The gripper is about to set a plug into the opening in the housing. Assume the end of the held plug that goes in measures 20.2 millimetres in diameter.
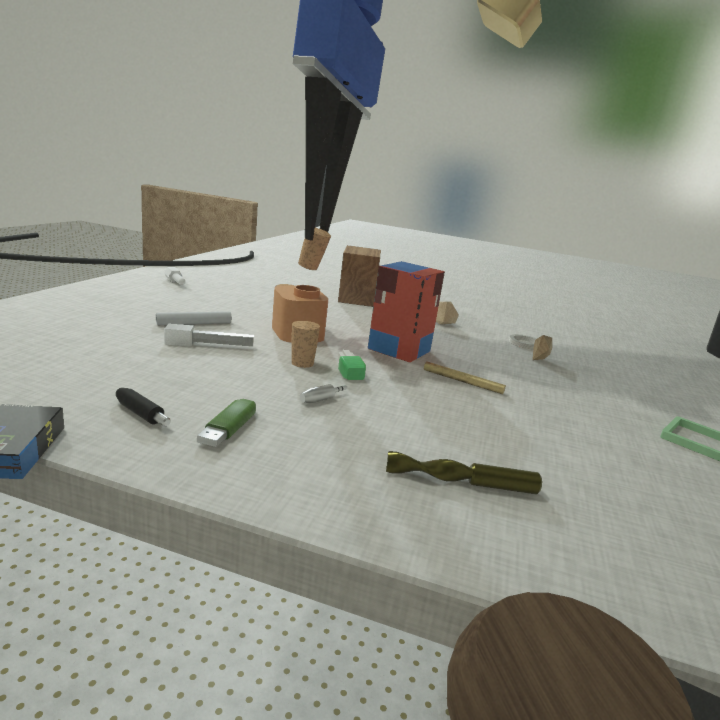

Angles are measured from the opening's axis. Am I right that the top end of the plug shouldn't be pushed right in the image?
Yes

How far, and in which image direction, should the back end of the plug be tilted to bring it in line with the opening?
13° to the left

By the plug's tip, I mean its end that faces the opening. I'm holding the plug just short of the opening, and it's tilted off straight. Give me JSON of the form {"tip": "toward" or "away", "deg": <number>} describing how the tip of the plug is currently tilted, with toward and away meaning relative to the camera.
{"tip": "away", "deg": 6}

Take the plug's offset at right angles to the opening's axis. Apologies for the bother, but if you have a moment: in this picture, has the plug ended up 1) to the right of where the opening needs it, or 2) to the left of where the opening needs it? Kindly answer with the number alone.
2

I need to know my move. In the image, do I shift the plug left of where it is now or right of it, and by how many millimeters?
Right of it, 1.4 mm
